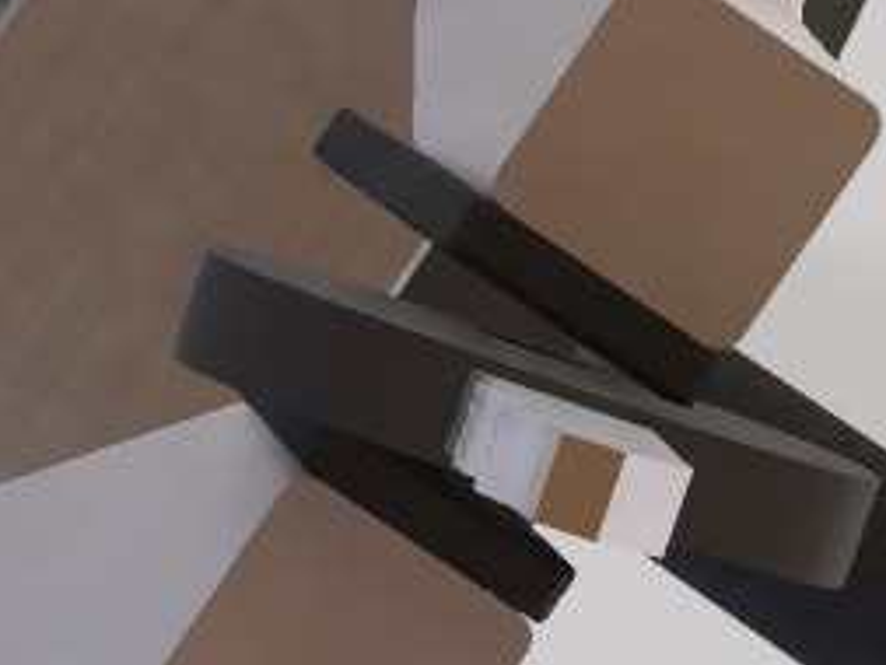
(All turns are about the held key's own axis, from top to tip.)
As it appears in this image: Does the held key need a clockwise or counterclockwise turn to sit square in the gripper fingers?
clockwise

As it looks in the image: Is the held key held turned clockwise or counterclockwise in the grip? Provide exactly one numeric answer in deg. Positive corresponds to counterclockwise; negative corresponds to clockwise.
15

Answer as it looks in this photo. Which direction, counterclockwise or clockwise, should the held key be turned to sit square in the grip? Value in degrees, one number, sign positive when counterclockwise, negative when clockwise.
-15
